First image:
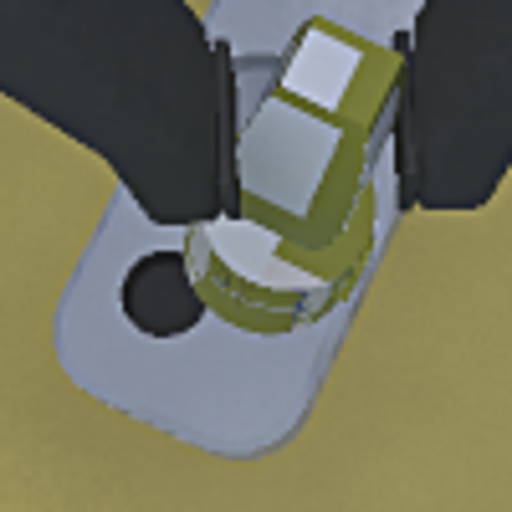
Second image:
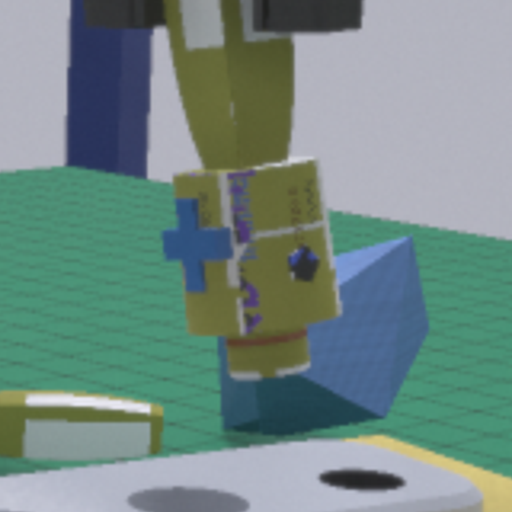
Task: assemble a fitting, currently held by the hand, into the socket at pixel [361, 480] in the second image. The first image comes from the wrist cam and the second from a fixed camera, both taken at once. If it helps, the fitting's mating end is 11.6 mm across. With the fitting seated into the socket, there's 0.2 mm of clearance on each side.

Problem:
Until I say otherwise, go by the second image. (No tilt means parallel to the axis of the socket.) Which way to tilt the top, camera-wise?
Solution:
Toward the camera.

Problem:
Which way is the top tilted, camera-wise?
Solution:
Away from the camera.

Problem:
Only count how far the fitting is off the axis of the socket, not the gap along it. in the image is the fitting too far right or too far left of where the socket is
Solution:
too far left

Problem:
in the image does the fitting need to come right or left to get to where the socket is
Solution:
right

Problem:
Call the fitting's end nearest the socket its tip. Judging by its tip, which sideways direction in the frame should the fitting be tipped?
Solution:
Left

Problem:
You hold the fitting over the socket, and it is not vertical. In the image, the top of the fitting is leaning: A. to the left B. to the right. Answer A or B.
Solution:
A

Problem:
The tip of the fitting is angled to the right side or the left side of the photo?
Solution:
It is angled to the right side.

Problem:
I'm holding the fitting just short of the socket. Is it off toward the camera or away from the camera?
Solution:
It's off away from the camera.

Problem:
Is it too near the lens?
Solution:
No
